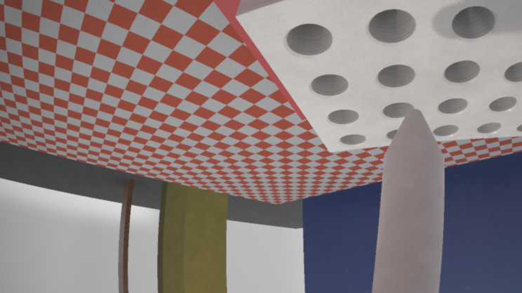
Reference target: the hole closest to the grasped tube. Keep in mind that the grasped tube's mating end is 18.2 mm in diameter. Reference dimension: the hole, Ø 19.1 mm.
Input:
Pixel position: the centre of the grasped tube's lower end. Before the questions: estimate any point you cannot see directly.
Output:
(414, 112)

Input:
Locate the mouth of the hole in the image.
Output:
(392, 28)

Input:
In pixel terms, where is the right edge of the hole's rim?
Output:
(416, 25)

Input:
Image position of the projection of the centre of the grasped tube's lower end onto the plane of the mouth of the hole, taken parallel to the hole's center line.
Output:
(397, 29)

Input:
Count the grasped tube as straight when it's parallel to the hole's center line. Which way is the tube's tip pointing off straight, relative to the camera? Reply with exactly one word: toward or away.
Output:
away

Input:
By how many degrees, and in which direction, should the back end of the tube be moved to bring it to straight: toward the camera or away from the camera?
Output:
3.4°, away from the camera

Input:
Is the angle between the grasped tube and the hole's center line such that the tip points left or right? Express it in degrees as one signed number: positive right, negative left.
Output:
8.1

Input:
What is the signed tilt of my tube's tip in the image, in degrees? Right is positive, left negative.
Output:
8.1°

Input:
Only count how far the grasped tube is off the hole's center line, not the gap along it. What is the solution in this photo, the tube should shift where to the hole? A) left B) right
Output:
A

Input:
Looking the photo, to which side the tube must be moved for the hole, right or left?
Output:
Left
